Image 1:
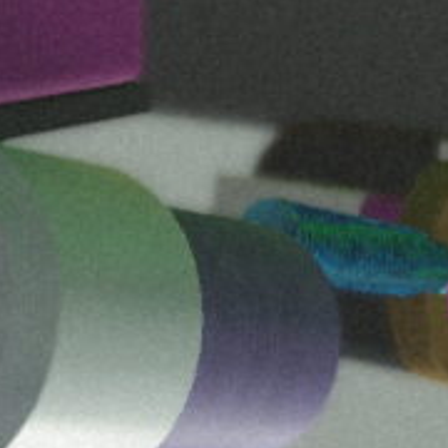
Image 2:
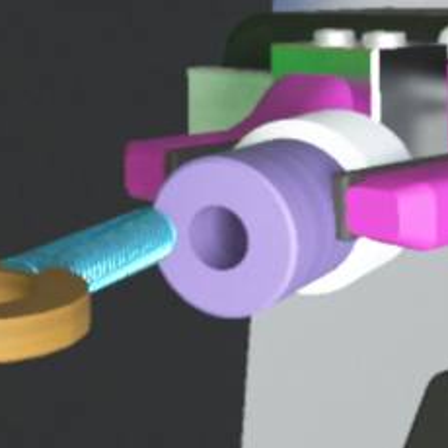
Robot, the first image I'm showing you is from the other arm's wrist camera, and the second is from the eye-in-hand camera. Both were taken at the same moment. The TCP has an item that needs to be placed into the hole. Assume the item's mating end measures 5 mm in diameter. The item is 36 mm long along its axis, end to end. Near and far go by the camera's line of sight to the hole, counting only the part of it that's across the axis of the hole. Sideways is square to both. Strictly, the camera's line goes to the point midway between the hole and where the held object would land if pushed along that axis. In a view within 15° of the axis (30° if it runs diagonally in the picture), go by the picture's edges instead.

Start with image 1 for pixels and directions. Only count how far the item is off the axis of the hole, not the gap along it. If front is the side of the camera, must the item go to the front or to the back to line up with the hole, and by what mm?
To the back, 1 mm.
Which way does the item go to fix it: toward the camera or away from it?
Away from the camera, 1 mm.
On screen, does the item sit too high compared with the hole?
Yes
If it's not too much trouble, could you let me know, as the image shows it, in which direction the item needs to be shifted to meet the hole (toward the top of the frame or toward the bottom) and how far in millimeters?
Toward the bottom of the frame, 6 mm
